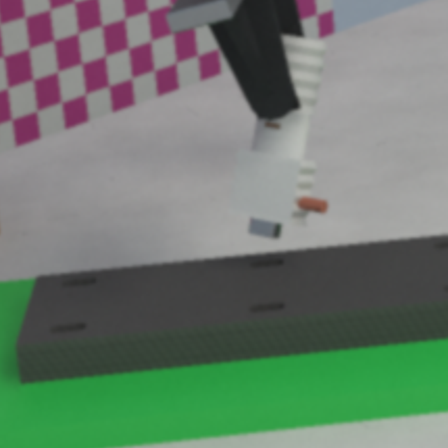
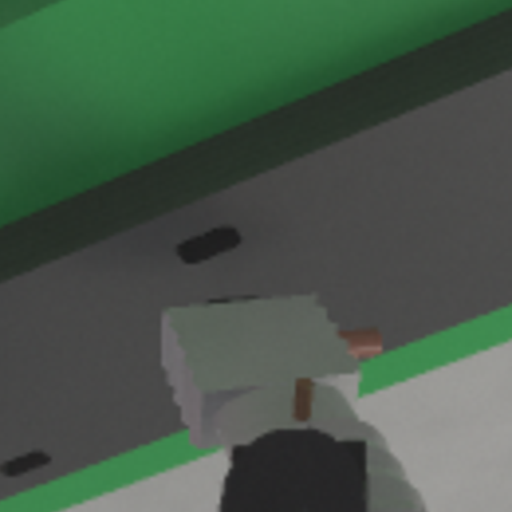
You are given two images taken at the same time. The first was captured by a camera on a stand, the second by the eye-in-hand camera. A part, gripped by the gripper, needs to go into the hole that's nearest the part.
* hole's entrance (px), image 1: [266, 263]
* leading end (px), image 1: [263, 235]
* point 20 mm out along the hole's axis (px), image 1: [260, 201]
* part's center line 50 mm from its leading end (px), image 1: [290, 74]
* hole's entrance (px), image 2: [208, 245]
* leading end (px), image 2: [230, 311]
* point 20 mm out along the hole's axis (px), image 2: [226, 348]
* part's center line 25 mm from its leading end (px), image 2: [281, 410]
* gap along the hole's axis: 0.010 m
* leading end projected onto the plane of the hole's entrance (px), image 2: [221, 260]
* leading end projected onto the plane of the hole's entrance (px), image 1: [267, 268]
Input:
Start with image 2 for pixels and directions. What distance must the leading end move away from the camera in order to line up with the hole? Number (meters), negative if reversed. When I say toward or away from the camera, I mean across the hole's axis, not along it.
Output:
-0.004
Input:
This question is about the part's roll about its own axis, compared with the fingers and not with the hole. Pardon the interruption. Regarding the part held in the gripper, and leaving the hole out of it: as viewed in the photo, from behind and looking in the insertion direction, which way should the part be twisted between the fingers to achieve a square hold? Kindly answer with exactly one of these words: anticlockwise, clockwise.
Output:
anticlockwise
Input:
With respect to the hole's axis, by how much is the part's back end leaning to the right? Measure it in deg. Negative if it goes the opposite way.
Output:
9
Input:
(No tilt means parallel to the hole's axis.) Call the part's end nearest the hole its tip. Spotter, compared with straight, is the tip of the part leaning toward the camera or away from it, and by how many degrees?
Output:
Away from the camera, 18°
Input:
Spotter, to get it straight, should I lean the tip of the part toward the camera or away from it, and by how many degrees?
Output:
Toward the camera, 18°
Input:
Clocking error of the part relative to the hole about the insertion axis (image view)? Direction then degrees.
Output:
CW 32 deg
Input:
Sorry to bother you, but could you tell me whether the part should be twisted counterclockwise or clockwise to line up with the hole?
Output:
Counterclockwise
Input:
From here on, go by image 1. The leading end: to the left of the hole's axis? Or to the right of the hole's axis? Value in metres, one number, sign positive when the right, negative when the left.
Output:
0.000
